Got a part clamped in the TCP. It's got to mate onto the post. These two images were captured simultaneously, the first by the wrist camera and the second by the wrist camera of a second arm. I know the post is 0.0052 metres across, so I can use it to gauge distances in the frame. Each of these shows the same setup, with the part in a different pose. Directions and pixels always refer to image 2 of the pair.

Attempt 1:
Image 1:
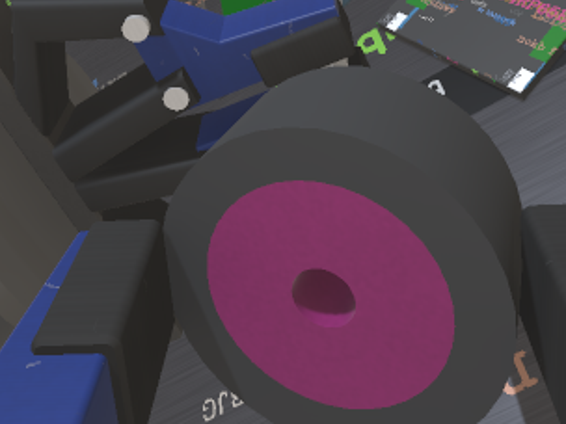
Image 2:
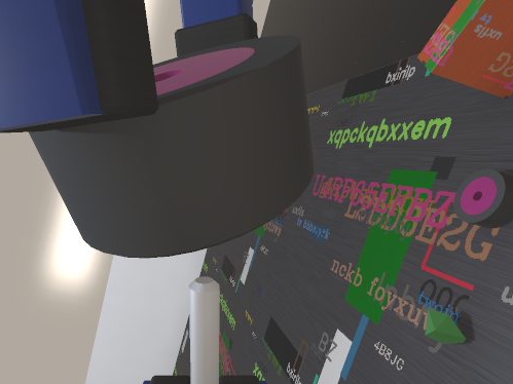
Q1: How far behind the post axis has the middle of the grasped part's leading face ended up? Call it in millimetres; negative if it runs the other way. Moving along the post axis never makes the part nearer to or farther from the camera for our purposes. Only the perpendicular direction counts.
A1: 4.0
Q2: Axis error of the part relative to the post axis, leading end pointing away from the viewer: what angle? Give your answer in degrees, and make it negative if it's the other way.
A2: 14
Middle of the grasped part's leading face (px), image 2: (192, 190)
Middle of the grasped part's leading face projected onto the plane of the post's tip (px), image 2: (193, 271)

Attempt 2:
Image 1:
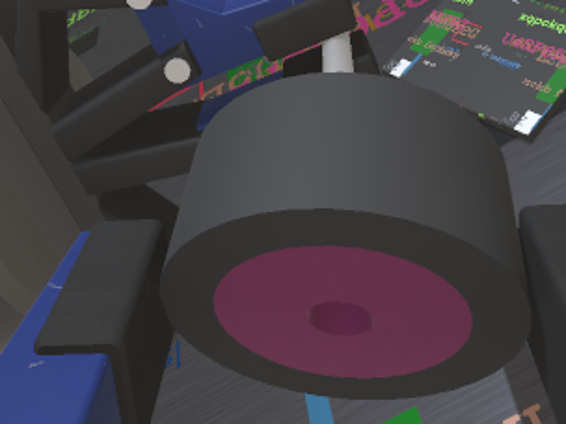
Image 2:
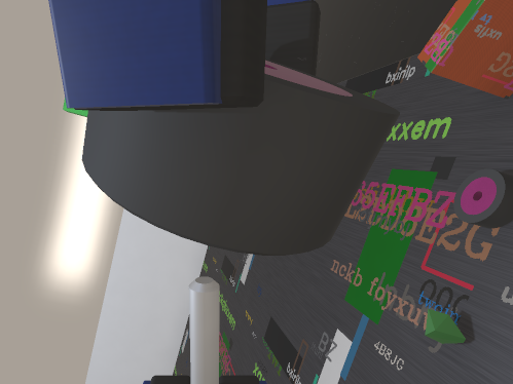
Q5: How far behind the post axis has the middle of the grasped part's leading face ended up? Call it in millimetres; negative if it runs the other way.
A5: 0.0
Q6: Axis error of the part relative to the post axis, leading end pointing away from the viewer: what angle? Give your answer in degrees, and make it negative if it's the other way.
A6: 13
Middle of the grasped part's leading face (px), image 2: (211, 184)
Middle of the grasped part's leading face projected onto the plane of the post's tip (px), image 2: (211, 280)

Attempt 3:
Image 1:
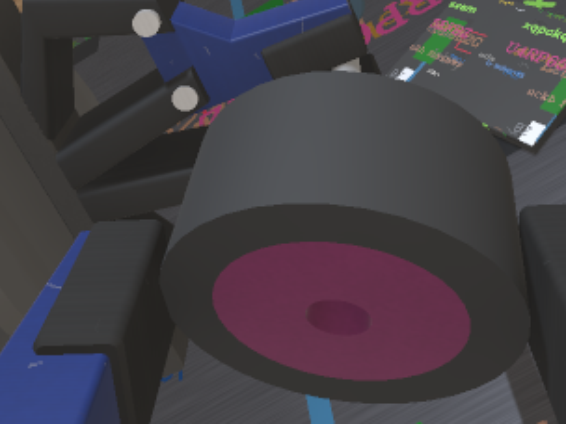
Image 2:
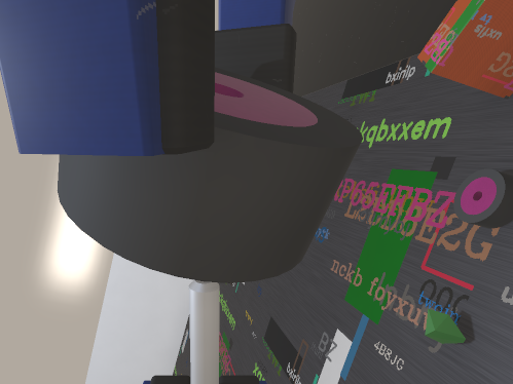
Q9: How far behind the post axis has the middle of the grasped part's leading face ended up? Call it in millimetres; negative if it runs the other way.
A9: 0.2
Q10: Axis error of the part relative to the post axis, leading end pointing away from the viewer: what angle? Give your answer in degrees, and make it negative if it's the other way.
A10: 15
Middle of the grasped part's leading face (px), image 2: (187, 205)
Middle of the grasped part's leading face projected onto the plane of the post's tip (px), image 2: (189, 279)
